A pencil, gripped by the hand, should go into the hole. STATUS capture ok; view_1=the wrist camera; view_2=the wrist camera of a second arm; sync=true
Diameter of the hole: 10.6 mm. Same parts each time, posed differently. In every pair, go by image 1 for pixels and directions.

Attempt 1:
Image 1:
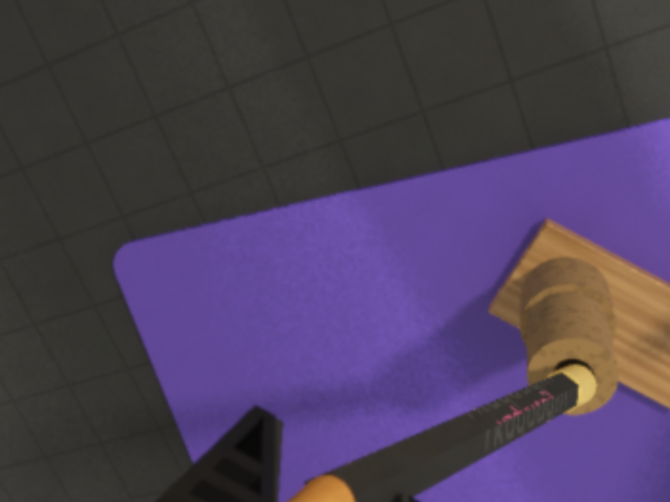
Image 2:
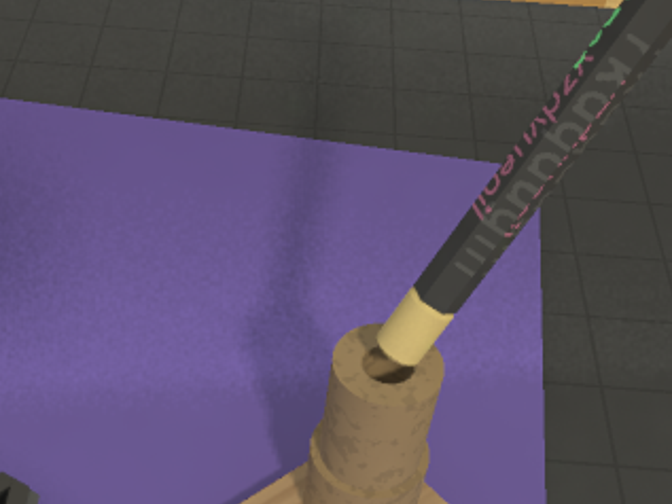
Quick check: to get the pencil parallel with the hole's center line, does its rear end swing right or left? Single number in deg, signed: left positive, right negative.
-17.4
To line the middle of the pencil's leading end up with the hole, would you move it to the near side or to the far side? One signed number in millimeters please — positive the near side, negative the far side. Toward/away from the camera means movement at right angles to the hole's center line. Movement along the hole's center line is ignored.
-1
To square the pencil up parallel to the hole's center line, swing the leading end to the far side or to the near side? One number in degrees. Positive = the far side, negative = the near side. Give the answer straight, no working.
-23.1
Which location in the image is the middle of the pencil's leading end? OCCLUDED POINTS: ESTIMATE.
(577, 383)
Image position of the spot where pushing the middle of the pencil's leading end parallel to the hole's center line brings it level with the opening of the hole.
(576, 374)
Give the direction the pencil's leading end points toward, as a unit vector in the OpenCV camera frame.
[0.54, -0.05, 0.84]

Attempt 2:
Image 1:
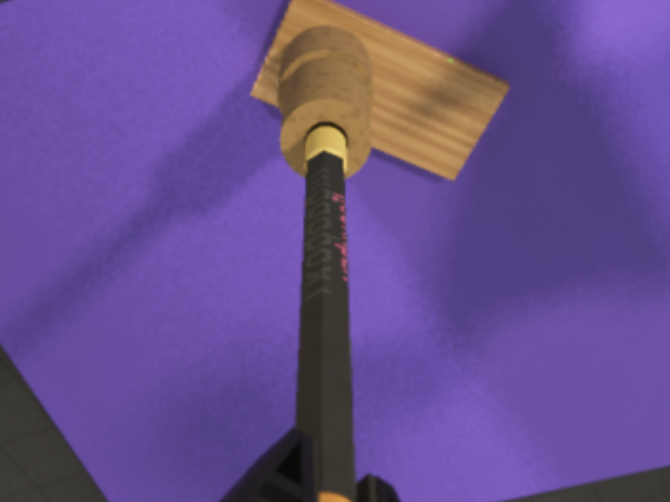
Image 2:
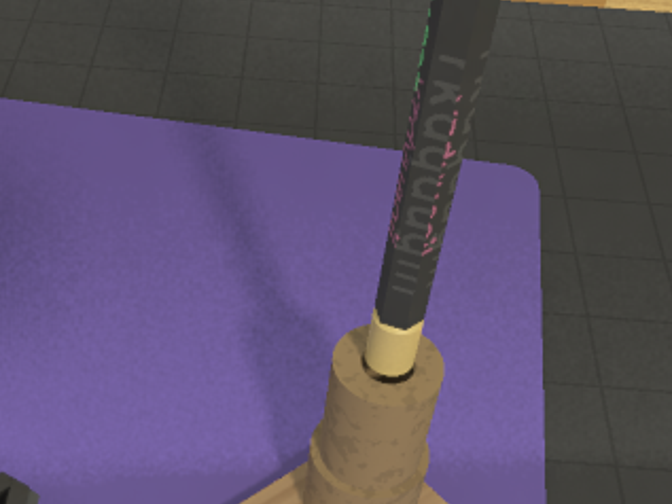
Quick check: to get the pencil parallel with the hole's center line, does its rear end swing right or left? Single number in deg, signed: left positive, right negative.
0.0
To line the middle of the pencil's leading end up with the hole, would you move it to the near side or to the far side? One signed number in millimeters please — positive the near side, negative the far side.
0
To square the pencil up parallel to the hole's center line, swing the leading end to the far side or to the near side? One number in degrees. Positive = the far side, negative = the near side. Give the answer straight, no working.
0.0
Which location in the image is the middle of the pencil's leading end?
(325, 143)
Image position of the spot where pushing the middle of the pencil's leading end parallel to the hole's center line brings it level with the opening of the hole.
(325, 142)
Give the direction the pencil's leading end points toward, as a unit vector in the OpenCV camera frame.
[0.00, -0.57, 0.82]

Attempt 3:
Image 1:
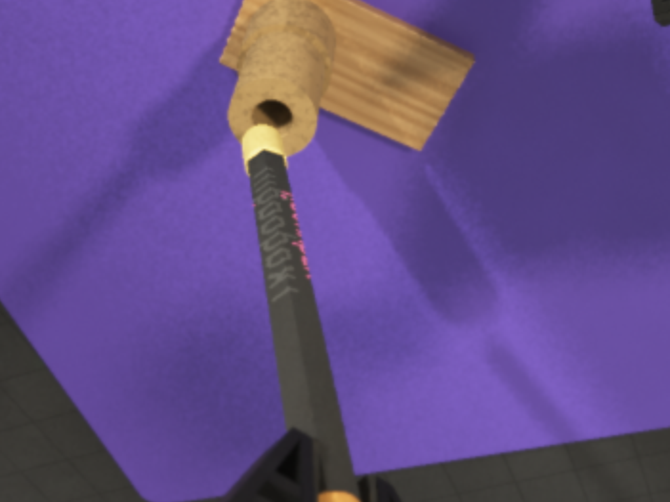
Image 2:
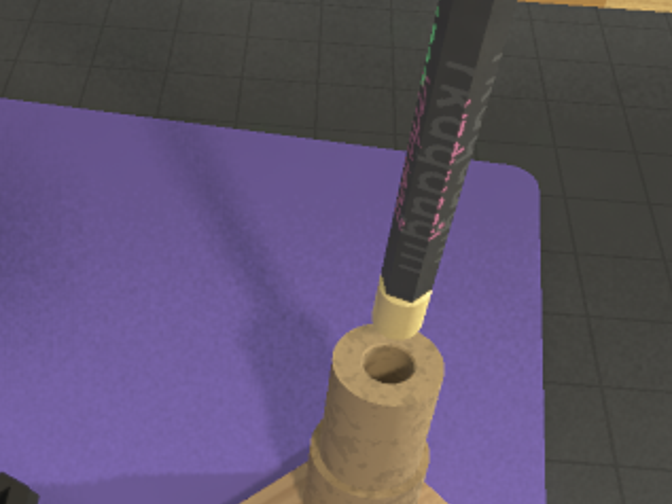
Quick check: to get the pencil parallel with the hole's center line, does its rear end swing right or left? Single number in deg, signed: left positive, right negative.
10.5
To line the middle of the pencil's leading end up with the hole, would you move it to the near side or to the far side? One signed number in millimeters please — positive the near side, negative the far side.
1
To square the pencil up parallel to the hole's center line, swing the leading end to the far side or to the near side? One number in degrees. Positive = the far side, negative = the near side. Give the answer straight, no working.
-7.2
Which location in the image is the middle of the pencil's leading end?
(261, 141)
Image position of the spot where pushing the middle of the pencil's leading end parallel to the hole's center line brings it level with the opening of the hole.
(267, 121)
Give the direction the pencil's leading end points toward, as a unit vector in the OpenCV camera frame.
[-0.14, -0.57, 0.81]
